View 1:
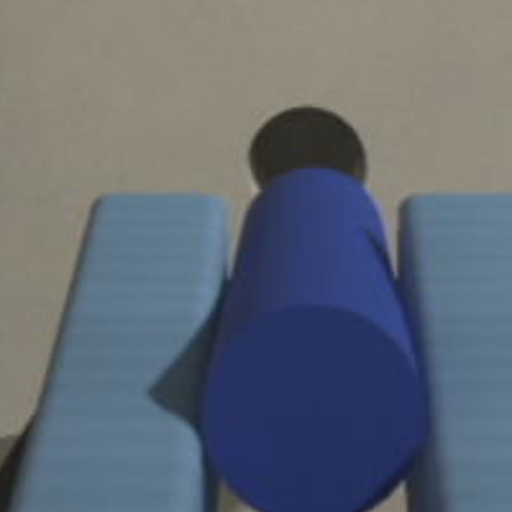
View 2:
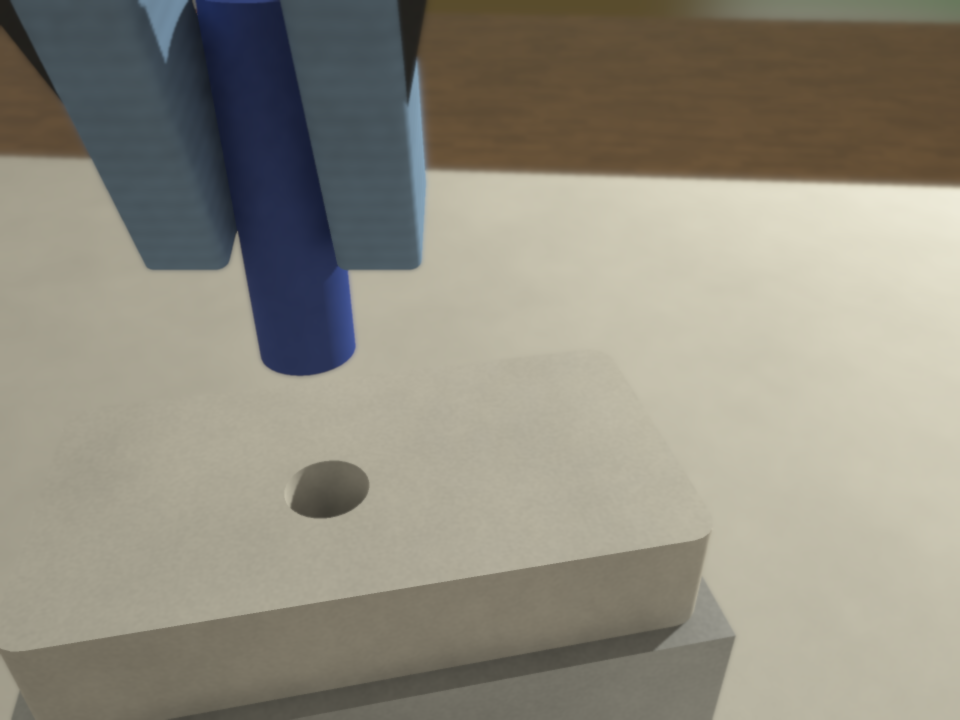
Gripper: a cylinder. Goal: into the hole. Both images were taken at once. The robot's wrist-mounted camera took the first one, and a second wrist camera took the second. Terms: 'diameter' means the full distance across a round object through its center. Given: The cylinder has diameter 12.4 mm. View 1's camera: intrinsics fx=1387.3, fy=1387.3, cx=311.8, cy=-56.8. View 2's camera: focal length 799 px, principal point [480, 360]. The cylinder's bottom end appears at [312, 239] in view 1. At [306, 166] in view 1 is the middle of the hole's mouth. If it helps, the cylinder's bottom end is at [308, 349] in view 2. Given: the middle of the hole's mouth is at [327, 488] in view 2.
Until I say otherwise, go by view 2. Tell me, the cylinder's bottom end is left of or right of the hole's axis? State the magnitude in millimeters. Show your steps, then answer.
Tip at [308, 349], hole at [327, 488]
Gap along the axis ≈ 26.3 mm
Pushed straight in, it lands at [329, 496]
Its miss has a component of 1.1 px right
Scale that way ≈ 6.76 px/mm
Offset = 1.1 / 6.76 = 0.2 mm
Final answer: 0.2 mm right

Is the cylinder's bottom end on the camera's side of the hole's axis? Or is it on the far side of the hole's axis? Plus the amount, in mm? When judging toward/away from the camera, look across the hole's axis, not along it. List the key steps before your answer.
Tip at [308, 349], hole at [327, 488]
Gap along the axis ≈ 26.3 mm
Pushed straight in, it lands at [329, 496]
Its miss has a component of 8.1 px towards the camera
Scale that way ≈ 4.49 px/mm
Offset = 8.1 / 4.49 = 1.8 mm
Final answer: 1.8 mm to the camera's side
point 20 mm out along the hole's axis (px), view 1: [305, 204]
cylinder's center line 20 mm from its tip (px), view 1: [312, 301]
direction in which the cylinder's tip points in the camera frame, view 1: [0.00, -0.01, 1.00]
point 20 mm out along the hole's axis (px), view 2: [311, 381]
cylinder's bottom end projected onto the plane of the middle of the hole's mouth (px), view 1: [312, 182]

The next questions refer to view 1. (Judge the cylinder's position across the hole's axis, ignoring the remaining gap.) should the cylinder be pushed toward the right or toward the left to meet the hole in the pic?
toward the left

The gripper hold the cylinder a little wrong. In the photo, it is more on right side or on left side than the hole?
Right side
